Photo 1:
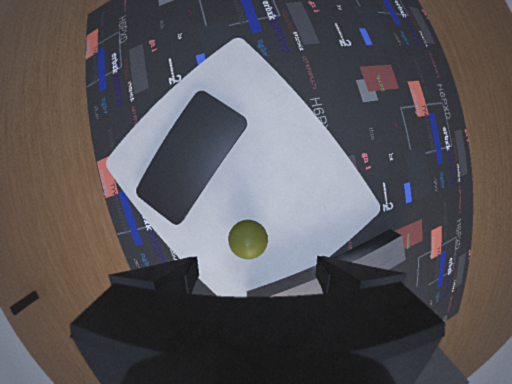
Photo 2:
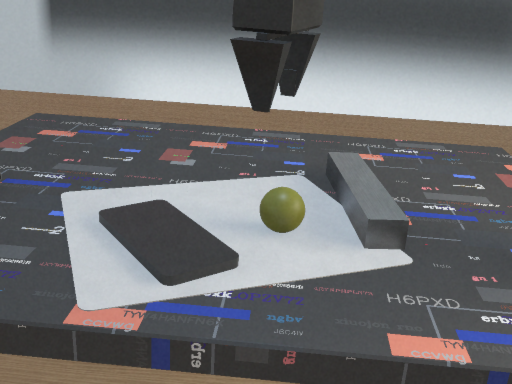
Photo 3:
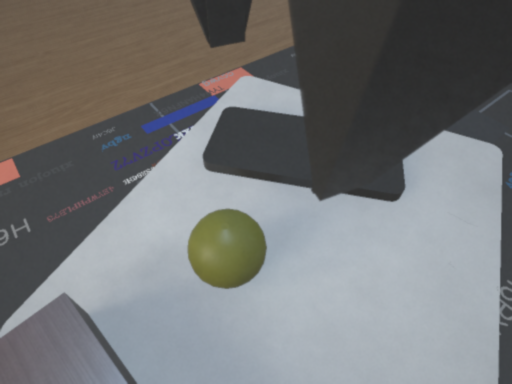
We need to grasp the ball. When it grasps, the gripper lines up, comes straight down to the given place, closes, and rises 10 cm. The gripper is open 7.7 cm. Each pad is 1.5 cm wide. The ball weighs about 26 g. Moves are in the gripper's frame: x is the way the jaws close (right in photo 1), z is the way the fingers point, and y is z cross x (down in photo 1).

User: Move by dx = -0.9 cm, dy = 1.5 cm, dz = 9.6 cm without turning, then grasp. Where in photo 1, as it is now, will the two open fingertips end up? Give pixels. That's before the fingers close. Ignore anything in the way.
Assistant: (213, 238) and (284, 238)

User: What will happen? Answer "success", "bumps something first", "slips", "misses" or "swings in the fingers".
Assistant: success
